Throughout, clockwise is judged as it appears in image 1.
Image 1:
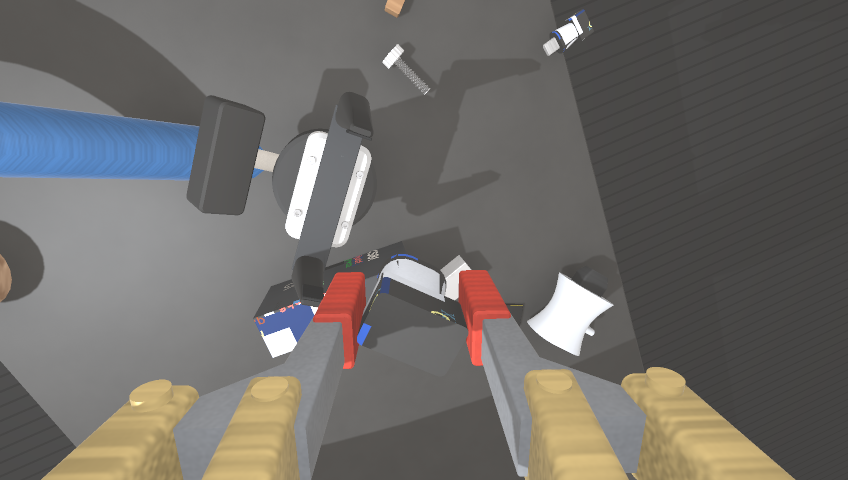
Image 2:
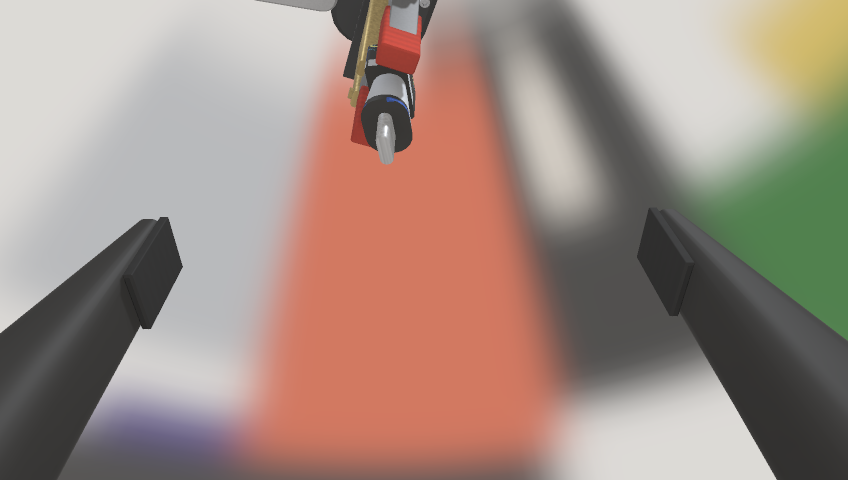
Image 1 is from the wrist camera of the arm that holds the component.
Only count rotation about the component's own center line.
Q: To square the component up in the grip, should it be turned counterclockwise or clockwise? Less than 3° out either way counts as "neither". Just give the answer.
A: Counterclockwise
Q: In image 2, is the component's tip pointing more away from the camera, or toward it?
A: Toward
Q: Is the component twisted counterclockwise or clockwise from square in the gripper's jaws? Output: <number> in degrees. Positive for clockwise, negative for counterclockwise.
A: 26
